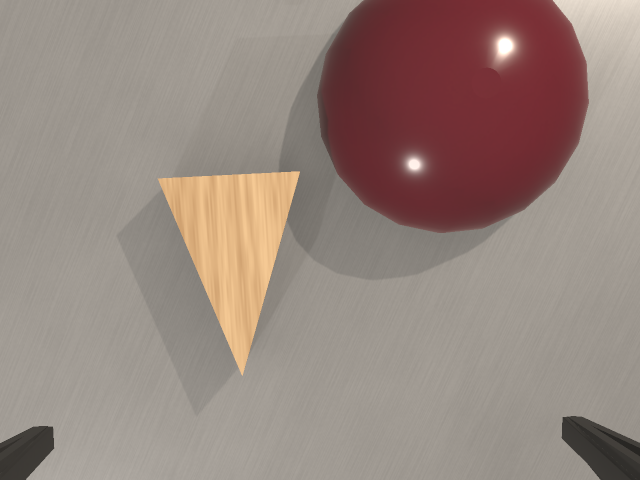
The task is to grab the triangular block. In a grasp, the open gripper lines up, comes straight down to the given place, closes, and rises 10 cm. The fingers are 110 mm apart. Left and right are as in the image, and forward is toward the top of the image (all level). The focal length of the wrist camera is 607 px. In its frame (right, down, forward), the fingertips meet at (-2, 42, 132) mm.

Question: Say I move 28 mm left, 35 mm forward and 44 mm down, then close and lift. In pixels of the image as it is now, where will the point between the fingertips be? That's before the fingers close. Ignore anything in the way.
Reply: (210, 247)

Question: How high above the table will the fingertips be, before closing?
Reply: 3 mm

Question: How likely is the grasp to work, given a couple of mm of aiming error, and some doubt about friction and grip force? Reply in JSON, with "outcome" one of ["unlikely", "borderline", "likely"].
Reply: {"outcome": "likely"}

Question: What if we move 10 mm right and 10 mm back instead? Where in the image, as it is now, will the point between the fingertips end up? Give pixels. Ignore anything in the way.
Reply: (355, 476)

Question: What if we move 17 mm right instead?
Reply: (390, 431)

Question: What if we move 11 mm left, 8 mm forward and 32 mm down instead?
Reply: (268, 353)

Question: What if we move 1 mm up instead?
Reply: (311, 434)
